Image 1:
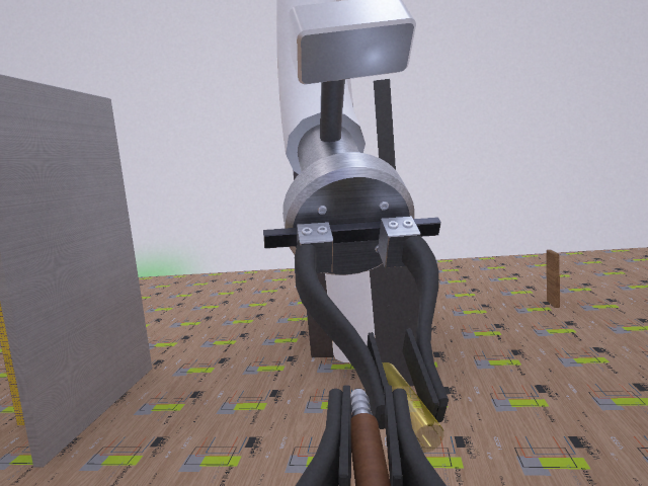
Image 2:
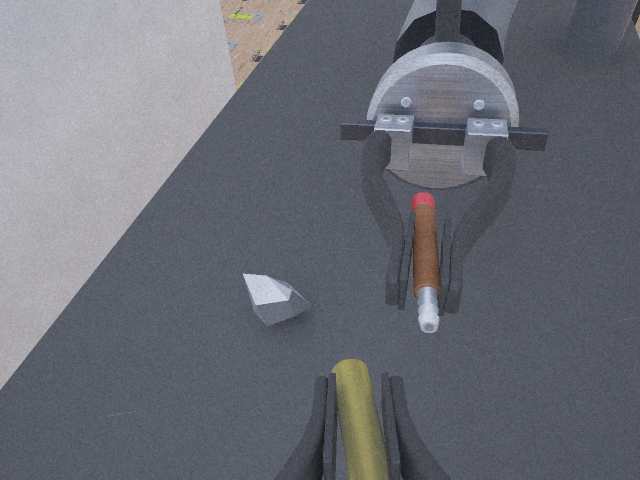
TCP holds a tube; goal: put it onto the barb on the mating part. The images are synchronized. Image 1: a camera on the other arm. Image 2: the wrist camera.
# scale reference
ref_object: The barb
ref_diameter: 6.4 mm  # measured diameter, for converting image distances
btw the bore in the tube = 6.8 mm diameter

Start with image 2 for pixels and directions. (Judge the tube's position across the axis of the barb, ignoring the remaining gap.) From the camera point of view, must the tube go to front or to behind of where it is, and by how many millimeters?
To front, 20.5 mm
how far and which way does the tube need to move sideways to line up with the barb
24.2 mm right
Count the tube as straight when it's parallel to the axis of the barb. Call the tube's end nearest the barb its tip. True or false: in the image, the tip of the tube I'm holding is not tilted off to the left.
False
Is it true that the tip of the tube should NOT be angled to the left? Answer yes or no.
yes
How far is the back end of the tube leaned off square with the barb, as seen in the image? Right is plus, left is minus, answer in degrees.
14.5°
